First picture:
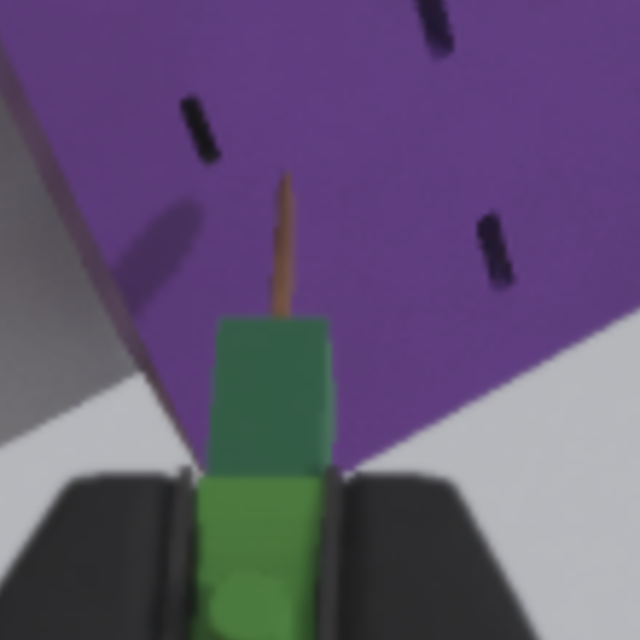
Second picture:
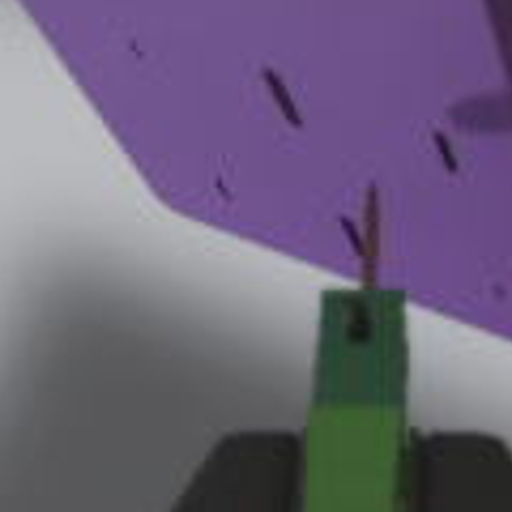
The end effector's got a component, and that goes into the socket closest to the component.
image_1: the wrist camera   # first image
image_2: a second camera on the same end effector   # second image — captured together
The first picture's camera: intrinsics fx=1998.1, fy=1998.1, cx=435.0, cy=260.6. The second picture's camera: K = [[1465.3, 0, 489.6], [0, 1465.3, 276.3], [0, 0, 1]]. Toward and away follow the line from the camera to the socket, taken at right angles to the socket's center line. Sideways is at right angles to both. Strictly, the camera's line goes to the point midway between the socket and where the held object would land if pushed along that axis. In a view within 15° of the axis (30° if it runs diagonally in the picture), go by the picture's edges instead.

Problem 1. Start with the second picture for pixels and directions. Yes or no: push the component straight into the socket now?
No. Tilt the component's tail end 22 deg left and 21 deg farther from the camera, pivoting on its leading end. Roll it 10 deg counterclockwise, as seen from its tail end. Move the component 3.6 mm right. Then guide it straight in.

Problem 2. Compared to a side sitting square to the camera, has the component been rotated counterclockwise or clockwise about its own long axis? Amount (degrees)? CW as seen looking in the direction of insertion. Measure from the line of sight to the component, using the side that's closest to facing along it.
Hard to tell from this view: probably between 13 deg clockwise and 18 deg counterclockwise. I'd look again from closer, or from another side.
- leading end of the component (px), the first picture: (288, 186)
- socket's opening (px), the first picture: (200, 130)
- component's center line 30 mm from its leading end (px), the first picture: (266, 561)
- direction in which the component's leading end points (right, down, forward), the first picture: [0.00, -0.80, 0.61]
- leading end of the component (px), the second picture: (374, 193)
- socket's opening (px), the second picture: (445, 152)
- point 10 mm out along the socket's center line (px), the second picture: (395, 234)
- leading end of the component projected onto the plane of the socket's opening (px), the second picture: (413, 132)
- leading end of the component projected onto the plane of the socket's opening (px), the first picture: (245, 129)

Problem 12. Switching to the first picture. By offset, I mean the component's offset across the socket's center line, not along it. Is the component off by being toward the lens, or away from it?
Away from the lens, 2.4 mm.

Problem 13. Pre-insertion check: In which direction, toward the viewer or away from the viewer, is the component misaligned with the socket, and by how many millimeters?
Away from the viewer, 2.4 mm
